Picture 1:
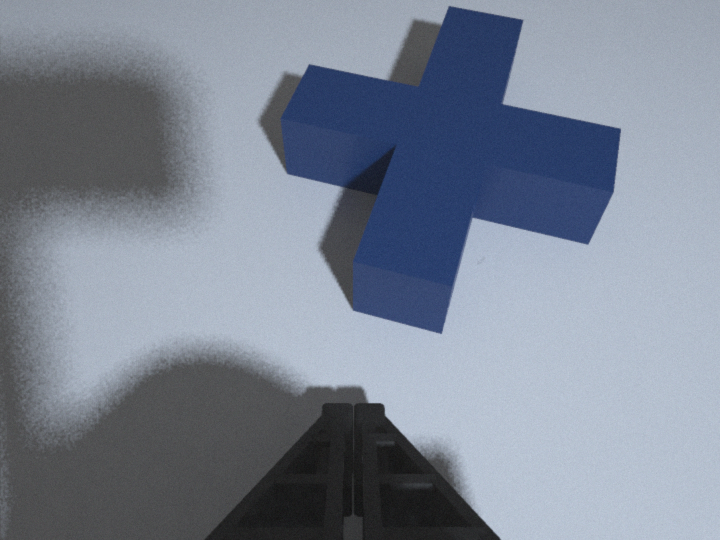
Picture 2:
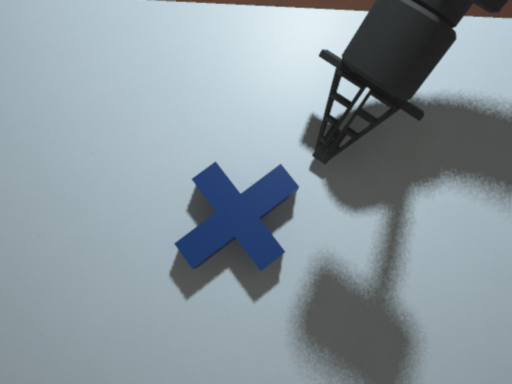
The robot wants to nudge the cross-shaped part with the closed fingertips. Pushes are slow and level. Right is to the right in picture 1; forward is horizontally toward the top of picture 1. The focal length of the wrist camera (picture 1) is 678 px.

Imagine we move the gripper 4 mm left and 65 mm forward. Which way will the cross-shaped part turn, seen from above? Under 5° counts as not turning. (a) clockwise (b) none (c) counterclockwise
a

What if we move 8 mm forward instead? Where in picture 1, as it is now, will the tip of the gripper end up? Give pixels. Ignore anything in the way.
[353, 383]

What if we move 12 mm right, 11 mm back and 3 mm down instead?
[406, 468]
